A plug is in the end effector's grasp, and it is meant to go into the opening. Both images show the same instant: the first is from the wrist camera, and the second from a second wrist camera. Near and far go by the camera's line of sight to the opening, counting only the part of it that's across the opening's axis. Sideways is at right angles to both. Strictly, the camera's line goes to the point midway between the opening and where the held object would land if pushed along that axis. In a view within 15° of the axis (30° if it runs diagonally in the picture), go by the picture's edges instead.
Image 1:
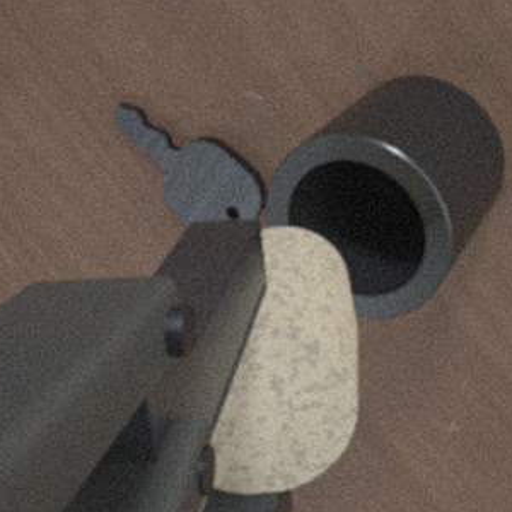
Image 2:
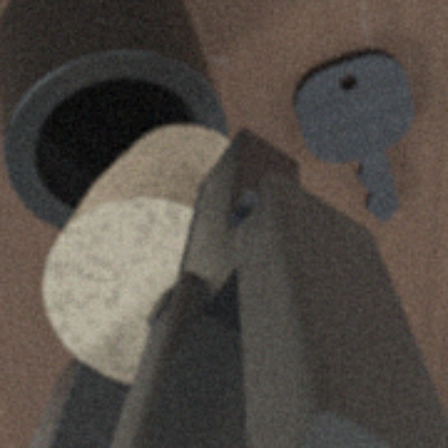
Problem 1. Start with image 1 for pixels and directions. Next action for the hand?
Tilt the plug's back end 14.8 degrees left and 15.1 degrees farther from the camera, pivoting on its leading end. Move the plug 2.5 mm right and 9.2 mm closer to the camera. Then push it straight in.
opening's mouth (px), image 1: [355, 229]
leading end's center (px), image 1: [285, 283]
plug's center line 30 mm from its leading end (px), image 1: [259, 385]
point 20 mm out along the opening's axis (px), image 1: [306, 282]
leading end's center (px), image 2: [187, 188]
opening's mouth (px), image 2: [119, 149]
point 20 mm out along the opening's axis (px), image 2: [134, 218]
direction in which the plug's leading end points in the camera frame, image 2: [0.04, -0.29, 0.95]
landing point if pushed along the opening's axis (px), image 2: [174, 144]
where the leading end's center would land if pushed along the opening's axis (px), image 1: [318, 249]
